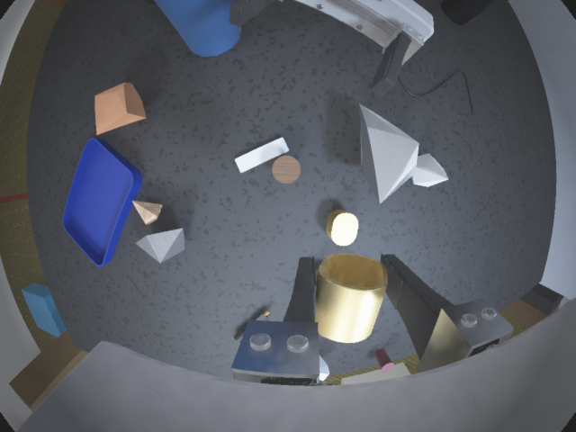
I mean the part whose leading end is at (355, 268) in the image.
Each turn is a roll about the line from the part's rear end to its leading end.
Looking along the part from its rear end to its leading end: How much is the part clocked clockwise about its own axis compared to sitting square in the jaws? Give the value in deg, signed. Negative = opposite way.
-19
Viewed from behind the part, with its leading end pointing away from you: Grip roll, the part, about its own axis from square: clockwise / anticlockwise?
Anticlockwise
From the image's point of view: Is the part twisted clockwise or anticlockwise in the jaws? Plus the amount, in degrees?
19° clockwise
